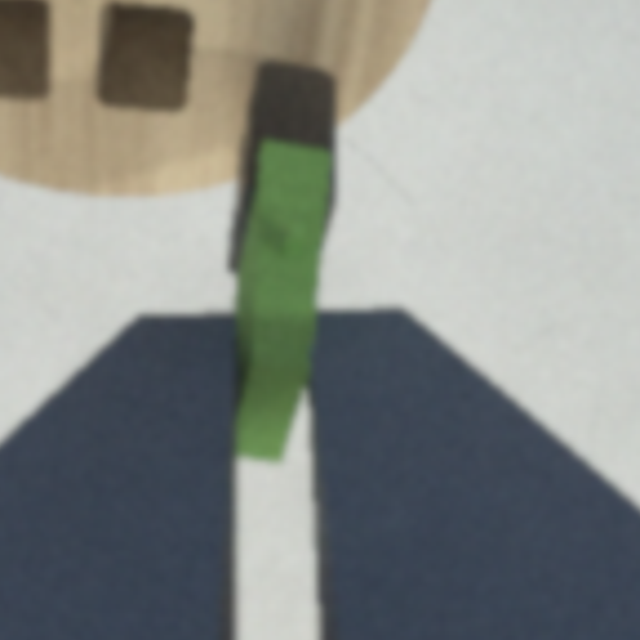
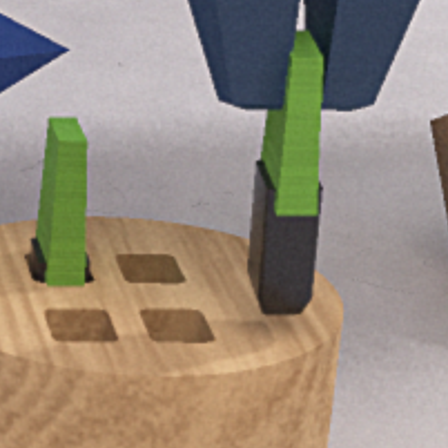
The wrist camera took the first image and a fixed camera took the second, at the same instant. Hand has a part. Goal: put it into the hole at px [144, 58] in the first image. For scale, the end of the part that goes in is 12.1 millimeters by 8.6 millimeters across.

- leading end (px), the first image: (288, 96)
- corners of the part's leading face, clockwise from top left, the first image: (265, 57), (325, 68), (309, 133), (252, 123)
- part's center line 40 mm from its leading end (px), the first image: (269, 391)
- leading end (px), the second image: (277, 302)
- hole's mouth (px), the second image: (176, 325)
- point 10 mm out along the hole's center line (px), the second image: (182, 266)
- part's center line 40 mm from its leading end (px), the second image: (298, 60)
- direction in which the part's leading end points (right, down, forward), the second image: [-0.04, 0.88, 0.47]
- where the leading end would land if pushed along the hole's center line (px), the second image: (275, 326)
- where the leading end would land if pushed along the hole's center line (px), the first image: (288, 75)
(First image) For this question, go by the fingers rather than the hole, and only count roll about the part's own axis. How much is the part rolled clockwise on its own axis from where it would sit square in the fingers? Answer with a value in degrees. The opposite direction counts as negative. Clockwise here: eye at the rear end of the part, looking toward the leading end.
11
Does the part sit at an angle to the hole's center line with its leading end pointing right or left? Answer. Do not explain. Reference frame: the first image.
right
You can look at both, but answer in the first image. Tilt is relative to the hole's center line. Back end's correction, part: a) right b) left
a
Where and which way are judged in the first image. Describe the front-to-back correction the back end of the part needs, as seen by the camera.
Leaning toward the camera
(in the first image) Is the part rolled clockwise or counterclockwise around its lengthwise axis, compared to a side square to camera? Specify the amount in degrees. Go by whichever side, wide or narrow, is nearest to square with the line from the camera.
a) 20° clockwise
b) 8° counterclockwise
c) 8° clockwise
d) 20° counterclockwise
c
